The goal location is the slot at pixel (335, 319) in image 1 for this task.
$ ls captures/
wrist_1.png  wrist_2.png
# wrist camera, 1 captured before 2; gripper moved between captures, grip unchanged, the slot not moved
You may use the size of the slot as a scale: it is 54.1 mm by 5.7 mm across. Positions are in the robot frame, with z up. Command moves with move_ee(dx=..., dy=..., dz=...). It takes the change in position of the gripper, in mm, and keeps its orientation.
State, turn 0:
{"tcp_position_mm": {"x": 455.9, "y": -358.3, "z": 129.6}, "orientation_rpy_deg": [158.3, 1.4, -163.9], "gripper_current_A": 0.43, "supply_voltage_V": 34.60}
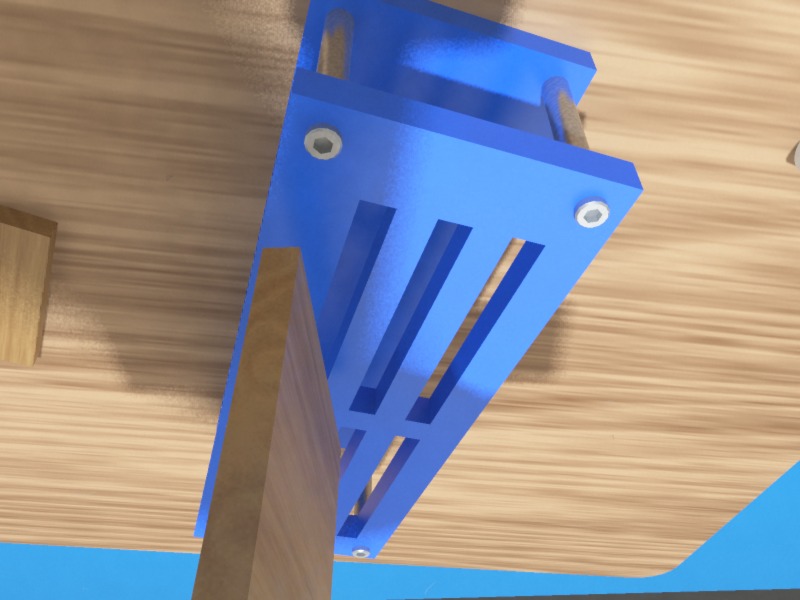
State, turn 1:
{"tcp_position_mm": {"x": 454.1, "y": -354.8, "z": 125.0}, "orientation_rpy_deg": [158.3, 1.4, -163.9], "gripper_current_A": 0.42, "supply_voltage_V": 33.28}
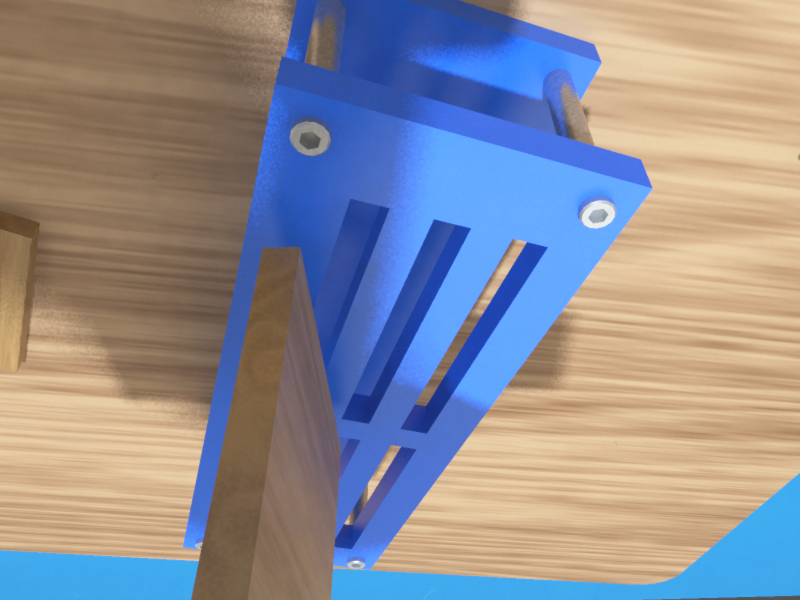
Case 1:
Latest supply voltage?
33.28 V
